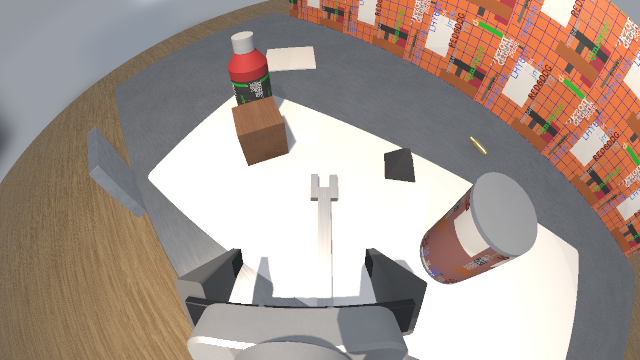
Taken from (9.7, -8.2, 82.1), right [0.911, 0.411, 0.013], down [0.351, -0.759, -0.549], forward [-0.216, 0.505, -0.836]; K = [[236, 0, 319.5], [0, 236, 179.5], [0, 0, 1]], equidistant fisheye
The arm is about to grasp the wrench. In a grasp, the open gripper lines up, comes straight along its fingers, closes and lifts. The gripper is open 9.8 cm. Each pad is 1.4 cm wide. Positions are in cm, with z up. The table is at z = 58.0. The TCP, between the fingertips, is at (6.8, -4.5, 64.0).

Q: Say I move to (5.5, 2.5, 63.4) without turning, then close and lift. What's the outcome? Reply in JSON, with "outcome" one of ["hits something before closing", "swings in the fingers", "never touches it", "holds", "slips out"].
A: {"outcome": "never touches it"}

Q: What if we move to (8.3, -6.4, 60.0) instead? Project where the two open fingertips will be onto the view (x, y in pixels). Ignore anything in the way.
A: (258, 291) and (364, 290)
